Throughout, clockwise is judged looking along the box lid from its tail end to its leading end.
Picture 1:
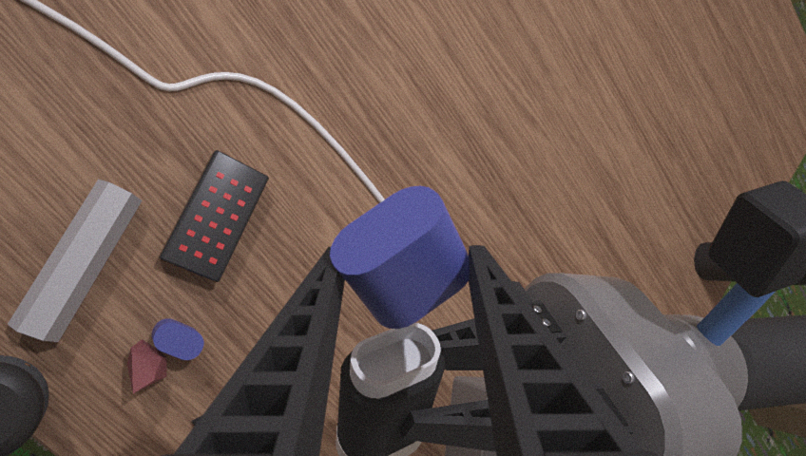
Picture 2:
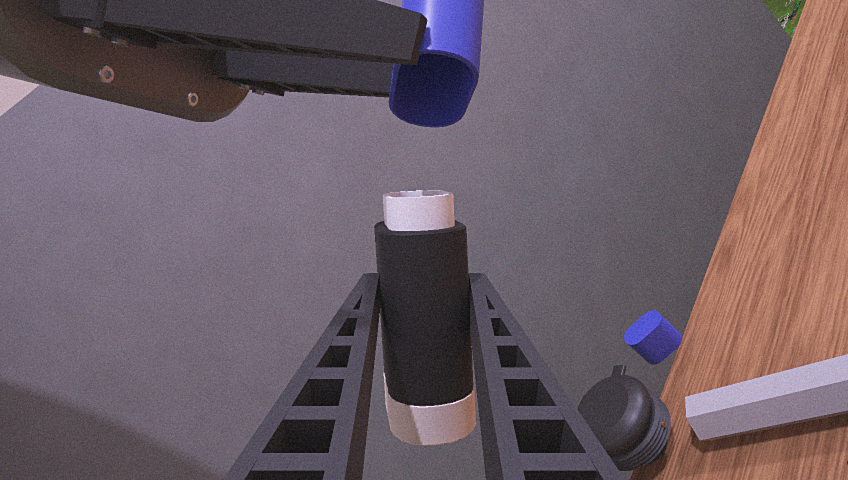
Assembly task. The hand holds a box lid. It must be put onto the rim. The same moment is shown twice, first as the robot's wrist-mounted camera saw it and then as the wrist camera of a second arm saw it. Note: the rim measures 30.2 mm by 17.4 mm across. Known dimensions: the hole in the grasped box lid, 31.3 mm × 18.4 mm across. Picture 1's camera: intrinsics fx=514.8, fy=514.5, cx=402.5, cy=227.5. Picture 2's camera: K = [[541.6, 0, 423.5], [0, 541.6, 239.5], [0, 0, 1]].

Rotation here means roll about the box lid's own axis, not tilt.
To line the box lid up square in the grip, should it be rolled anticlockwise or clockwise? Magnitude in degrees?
clockwise, 28 degrees

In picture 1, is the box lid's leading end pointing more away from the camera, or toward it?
away
